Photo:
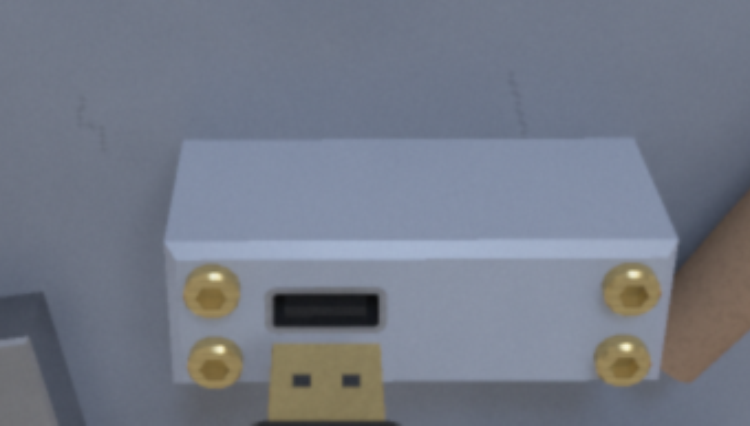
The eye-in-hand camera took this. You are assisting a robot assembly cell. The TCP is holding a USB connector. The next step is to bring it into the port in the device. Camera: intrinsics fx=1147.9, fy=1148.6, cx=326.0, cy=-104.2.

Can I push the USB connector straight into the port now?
Yes. It's lined up and straight, so push it straight in.
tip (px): (326, 357)
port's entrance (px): (325, 310)
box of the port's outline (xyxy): [271, 293, 379, 327]
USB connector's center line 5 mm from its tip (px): (326, 392)
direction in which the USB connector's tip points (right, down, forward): [0.00, -0.37, 0.93]
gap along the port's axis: 7.3 mm
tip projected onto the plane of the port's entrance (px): (326, 310)
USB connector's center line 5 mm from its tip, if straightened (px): (326, 392)
